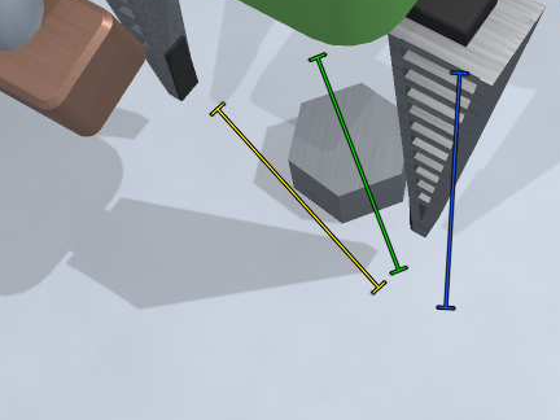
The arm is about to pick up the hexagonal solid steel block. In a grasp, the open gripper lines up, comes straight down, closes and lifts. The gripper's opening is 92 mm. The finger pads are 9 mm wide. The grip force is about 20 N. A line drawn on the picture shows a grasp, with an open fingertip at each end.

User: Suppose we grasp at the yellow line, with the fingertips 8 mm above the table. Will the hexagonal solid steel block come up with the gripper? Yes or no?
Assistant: No
